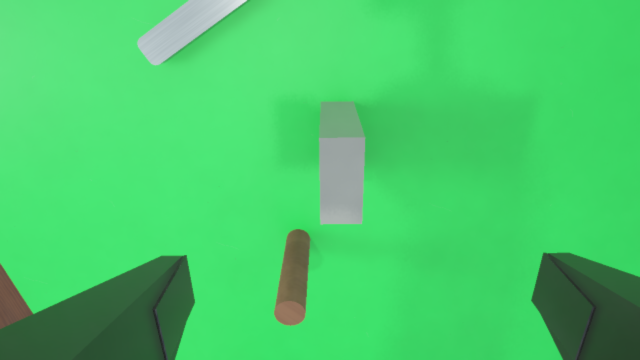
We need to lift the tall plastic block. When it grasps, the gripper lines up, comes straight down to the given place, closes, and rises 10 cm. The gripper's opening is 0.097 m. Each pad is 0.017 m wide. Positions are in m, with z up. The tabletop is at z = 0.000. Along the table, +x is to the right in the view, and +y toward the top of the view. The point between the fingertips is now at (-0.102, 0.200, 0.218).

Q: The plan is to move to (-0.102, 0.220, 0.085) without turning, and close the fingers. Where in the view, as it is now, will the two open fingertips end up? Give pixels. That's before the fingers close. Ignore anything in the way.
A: (258, 106) and (426, 104)

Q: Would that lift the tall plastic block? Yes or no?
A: No

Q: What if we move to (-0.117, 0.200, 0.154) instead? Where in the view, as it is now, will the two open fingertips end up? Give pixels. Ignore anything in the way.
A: (203, 185) and (426, 183)

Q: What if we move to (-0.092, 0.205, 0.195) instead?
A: (241, 222) and (533, 220)

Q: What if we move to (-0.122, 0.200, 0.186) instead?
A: (164, 221) and (434, 219)

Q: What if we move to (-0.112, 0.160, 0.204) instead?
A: (189, 345) and (461, 344)

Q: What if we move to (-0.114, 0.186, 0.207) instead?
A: (170, 293) and (470, 292)

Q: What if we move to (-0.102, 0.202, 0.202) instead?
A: (206, 243) and (511, 241)
